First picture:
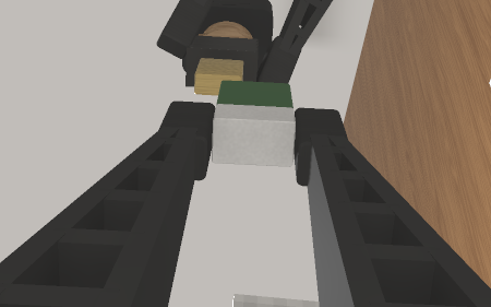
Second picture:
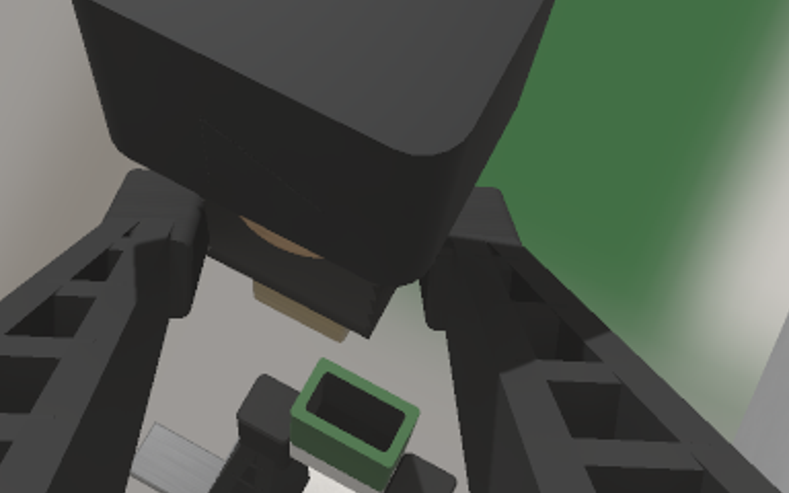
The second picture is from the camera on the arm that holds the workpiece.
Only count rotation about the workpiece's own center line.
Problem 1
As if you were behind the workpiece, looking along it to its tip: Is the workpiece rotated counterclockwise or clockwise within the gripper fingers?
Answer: clockwise
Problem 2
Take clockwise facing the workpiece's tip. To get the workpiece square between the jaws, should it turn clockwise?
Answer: yes
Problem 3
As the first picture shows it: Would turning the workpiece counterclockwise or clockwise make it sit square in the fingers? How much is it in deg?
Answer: clockwise, 26°
